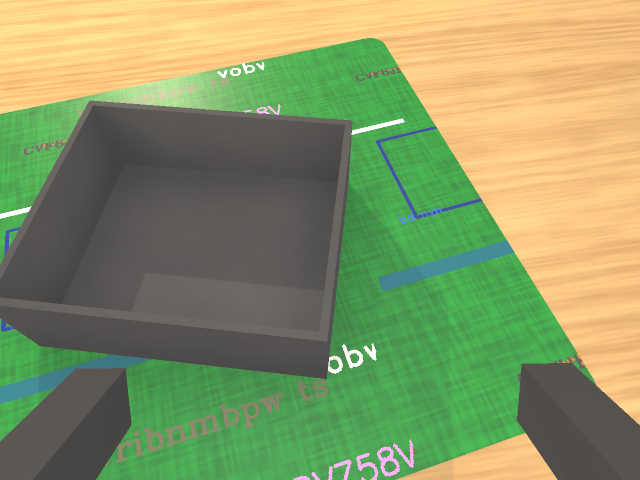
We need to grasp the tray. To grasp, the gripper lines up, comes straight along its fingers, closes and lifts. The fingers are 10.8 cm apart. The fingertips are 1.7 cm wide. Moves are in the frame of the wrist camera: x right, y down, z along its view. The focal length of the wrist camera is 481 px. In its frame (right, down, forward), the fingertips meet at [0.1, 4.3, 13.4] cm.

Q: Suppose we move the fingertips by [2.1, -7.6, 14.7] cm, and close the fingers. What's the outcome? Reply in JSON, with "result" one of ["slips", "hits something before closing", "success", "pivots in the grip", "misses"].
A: {"result": "success"}

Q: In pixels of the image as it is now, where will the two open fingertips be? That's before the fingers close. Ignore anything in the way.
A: [265, 184] and [450, 182]

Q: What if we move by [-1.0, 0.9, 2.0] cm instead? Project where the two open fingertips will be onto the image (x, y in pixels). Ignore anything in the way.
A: [124, 401] and [461, 397]

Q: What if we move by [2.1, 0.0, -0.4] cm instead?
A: [200, 399] and [600, 394]

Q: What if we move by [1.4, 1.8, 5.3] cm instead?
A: [220, 397] and [498, 394]

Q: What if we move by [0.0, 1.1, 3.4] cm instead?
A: [168, 393] and [477, 390]

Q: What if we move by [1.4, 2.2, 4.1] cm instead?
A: [213, 419] and [510, 416]

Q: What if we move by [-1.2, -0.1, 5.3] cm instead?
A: [152, 349] and [429, 345]
